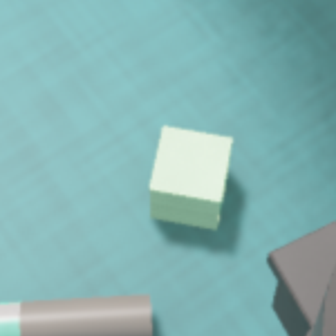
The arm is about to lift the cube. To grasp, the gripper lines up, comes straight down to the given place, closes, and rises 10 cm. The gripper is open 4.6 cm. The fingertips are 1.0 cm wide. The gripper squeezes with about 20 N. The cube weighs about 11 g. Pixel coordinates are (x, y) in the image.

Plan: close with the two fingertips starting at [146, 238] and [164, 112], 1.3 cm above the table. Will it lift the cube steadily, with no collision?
Yes
